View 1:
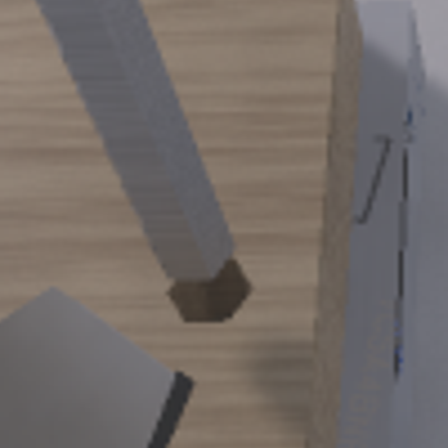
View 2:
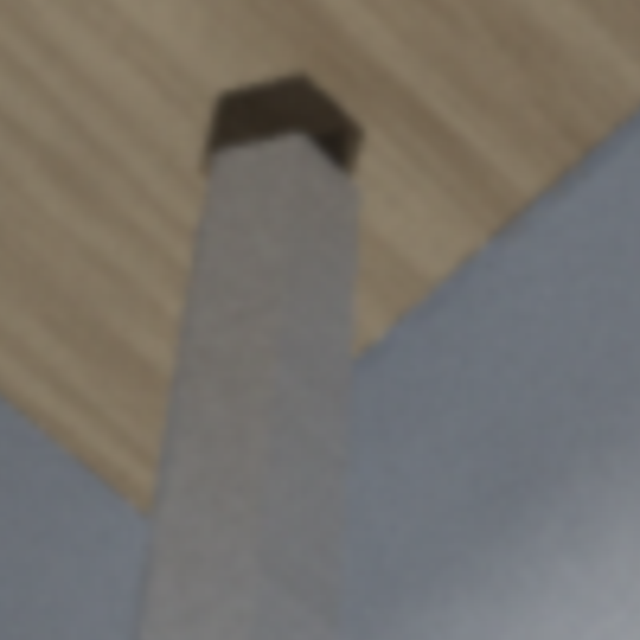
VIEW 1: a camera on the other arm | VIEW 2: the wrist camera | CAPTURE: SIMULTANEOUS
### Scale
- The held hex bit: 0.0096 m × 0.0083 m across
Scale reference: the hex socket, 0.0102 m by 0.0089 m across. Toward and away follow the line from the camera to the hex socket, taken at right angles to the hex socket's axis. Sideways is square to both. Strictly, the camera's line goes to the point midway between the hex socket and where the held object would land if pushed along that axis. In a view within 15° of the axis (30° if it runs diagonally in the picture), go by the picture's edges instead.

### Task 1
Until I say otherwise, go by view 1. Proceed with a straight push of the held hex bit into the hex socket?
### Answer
Yes. It's lined up and straight, so slide it straight in.
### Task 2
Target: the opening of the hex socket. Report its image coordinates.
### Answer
(210, 290)
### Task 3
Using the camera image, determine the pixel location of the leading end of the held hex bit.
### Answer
(195, 252)
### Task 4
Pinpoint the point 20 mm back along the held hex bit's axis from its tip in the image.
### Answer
(146, 138)
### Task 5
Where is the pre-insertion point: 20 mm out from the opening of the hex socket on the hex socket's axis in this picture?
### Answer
(165, 182)
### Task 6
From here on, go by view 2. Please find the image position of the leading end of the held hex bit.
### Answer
(278, 205)
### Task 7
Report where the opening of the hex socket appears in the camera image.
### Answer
(281, 151)
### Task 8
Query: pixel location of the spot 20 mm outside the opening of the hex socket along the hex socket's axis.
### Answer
(266, 311)
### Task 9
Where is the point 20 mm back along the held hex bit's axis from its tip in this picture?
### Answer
(260, 380)
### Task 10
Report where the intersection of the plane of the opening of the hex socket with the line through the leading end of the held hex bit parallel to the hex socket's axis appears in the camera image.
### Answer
(283, 150)
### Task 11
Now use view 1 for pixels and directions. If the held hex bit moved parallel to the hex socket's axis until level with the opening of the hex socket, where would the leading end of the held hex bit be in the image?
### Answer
(210, 289)
